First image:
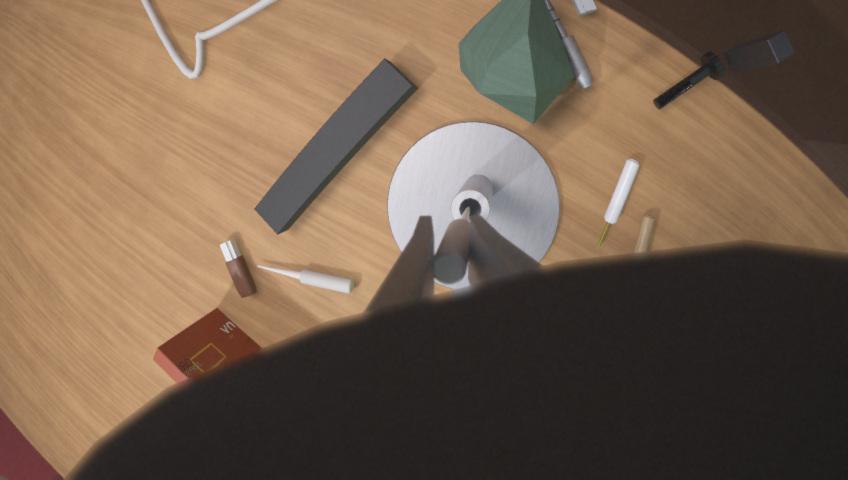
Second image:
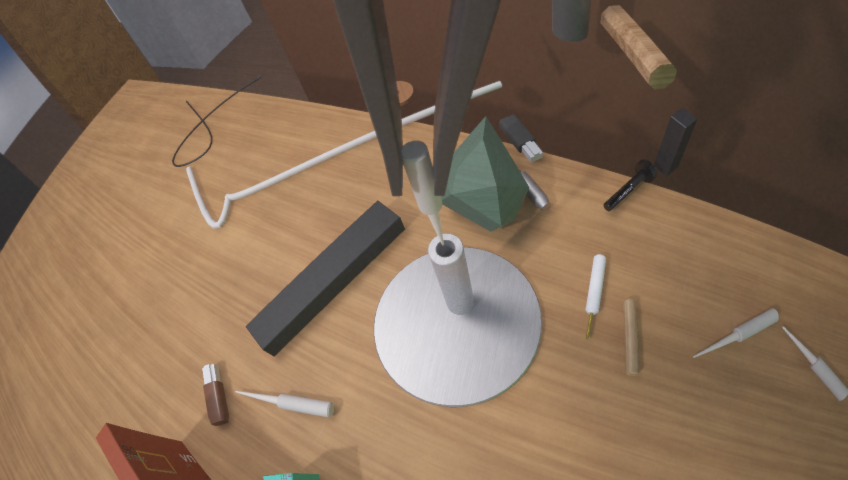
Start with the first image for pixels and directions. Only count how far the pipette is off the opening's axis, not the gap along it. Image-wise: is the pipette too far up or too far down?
Too far up

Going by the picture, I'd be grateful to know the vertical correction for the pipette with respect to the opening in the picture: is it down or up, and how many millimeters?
Down, 1 mm

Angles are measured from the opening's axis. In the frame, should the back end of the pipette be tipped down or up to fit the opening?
up

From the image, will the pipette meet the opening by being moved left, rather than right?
No
